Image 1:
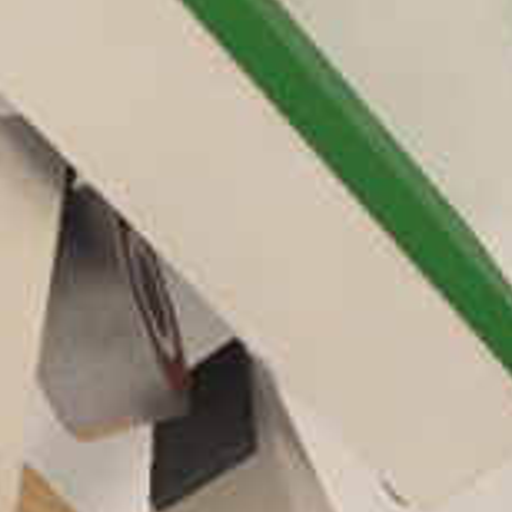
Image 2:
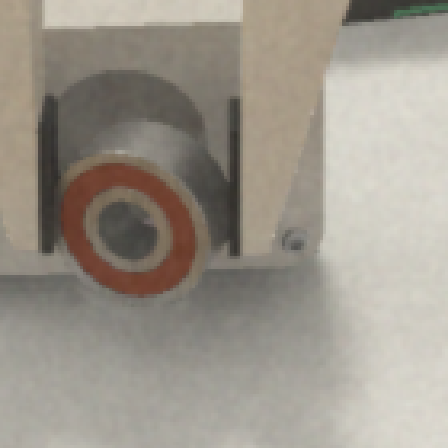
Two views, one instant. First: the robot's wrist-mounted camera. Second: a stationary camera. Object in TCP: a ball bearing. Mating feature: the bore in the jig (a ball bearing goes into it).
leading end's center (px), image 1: x=152, y=293
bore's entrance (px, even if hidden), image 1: x=200, y=210
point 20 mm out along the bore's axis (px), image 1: x=71, y=317
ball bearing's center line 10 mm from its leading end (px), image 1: x=74, y=317
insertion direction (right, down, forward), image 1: [0.74, -0.61, -0.27]
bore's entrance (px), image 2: x=122, y=147
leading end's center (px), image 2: x=154, y=197
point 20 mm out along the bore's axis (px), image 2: x=125, y=199
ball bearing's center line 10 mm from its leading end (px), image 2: x=133, y=223
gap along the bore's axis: 12.2 mm
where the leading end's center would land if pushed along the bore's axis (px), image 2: x=151, y=166
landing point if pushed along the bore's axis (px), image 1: x=229, y=229

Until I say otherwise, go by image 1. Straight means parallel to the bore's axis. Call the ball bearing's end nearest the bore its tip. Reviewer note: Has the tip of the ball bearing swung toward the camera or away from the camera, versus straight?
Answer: The tip has swung 7° away from the camera.

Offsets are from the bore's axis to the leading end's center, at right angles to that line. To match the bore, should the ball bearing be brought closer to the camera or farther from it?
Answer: Closer

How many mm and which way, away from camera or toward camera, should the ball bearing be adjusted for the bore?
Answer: 5.3 mm toward the camera.

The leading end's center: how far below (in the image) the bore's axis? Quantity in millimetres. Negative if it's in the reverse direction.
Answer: +3.8

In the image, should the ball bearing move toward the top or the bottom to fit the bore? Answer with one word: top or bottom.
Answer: top

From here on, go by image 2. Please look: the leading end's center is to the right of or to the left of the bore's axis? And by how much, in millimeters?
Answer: right, 5.1 mm

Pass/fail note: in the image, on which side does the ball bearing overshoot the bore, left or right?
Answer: Right
